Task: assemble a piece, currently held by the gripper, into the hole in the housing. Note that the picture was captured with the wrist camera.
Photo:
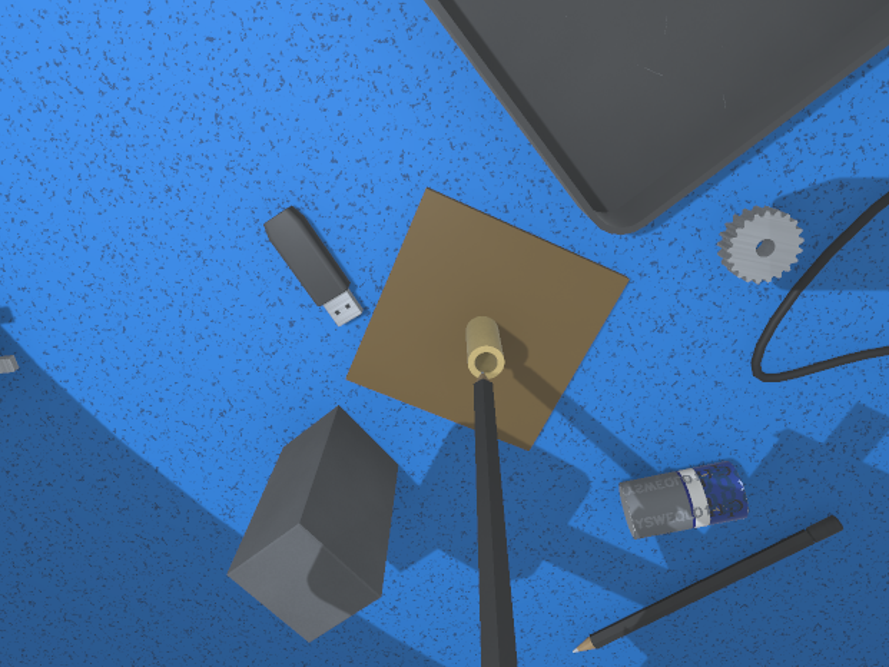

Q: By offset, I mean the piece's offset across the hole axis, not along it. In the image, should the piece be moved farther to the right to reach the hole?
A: Yes
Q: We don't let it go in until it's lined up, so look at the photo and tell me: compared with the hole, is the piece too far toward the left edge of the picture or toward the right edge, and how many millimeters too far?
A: Toward the left edge, 1.8 mm
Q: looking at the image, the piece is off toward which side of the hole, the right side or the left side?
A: the left side
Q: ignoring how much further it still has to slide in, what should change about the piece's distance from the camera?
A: make it closer
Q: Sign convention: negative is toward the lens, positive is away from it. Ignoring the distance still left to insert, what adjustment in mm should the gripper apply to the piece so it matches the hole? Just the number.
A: -2.8
